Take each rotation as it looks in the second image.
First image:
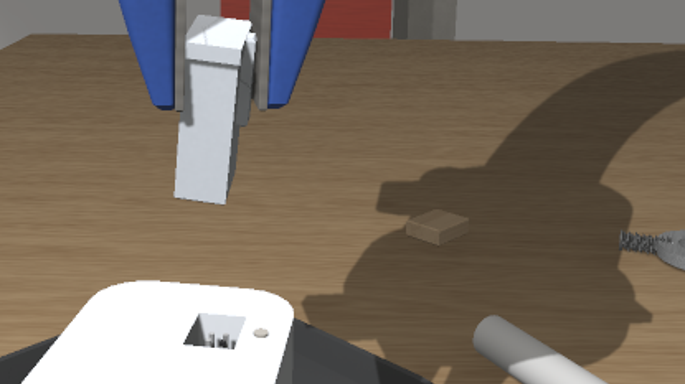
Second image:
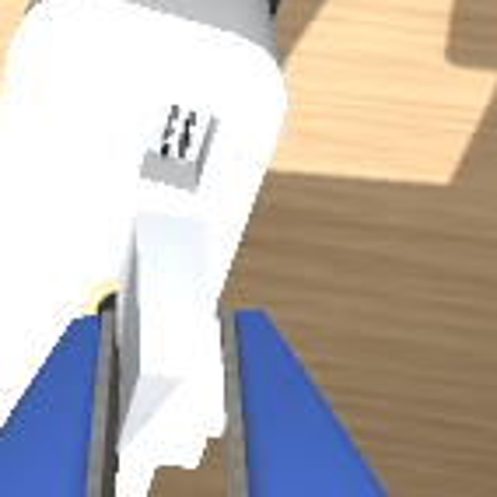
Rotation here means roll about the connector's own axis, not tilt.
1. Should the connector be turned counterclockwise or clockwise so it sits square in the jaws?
Counterclockwise
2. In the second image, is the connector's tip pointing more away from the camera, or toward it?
Away
